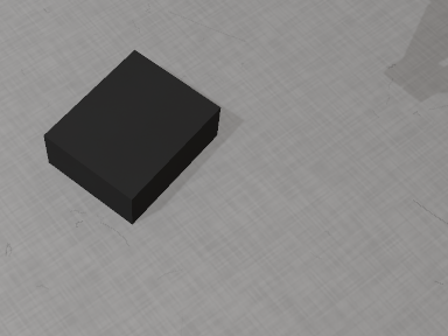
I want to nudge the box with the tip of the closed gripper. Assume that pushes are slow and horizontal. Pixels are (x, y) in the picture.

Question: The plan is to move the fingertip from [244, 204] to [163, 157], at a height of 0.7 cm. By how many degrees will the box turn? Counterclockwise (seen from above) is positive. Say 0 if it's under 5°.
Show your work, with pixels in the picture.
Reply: In the picture, it goes mostly left.
The center of mass is at [133, 135]. Projected to the push's height, it's at [133, 140].
The push's line passes through the center of mass.
Pushing left, through the center of mass, slides it with almost no turn.
Answer: 0
